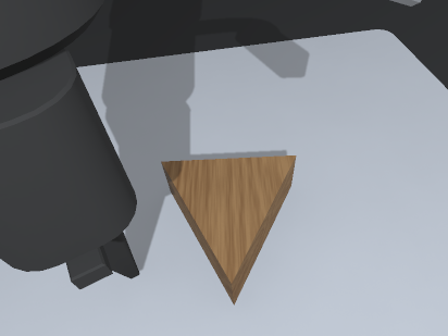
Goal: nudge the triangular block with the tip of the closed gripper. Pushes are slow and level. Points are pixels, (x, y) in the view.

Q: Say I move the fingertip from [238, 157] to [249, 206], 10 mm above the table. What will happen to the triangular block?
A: It slides, and turns clockwise by about 30° (seen from above).

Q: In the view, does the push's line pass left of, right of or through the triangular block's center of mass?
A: Right of it

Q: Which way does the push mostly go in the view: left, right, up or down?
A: down
